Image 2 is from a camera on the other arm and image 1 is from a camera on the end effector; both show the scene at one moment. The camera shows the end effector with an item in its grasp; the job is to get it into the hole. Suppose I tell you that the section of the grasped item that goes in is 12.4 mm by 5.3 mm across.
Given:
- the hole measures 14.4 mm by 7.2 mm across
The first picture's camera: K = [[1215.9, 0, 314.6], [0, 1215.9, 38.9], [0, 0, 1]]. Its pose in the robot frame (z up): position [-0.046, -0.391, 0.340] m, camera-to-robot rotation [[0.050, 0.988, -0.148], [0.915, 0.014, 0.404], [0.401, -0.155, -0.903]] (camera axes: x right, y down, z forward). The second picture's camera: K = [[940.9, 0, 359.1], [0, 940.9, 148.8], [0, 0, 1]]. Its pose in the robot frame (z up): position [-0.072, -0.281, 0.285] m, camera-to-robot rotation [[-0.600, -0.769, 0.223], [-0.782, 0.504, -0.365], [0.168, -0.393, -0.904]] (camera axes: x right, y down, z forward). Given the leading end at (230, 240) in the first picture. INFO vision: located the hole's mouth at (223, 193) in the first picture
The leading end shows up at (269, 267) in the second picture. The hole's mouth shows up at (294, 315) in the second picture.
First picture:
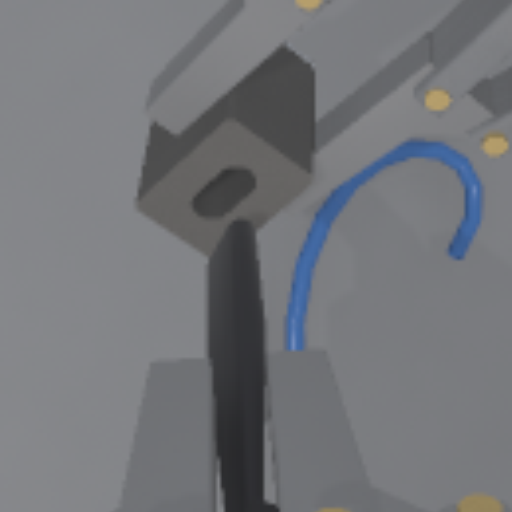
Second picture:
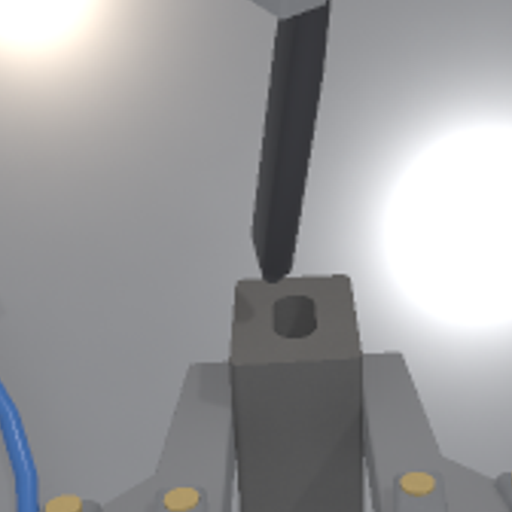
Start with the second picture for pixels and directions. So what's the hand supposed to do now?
Tilt the item's tail end 8.1° left and 17.3° away from the camera, pivoting on its leading end. Turn it 13.4° clockwise, as seen from its tail end. Move the item 0.0039 m right and 0.0019 m towards the camera. Then push it straight in.

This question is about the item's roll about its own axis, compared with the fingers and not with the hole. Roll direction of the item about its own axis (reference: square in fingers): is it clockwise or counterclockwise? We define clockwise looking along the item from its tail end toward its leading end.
clockwise

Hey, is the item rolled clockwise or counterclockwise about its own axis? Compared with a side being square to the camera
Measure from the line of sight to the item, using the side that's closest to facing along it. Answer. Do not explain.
counterclockwise

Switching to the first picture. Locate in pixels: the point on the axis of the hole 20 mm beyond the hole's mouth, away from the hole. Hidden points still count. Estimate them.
(216, 269)

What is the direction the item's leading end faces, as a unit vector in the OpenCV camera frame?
[-0.09, -0.24, 0.97]

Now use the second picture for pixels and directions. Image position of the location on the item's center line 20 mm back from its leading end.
(282, 174)

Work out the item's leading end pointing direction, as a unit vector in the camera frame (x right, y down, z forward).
[-0.16, 0.79, 0.59]

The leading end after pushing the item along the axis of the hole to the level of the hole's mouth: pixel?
(271, 311)

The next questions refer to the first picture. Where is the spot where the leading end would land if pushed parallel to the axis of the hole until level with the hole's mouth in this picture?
(233, 210)

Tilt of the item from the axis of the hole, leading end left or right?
left

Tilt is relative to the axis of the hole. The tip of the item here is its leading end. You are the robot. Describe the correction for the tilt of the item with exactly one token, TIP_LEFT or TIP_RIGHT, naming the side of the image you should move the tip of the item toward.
TIP_RIGHT

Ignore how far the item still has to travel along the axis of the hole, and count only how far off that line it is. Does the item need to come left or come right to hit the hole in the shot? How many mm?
Left, 2.1 mm

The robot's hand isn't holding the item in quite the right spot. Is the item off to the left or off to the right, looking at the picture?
It's off to the right.
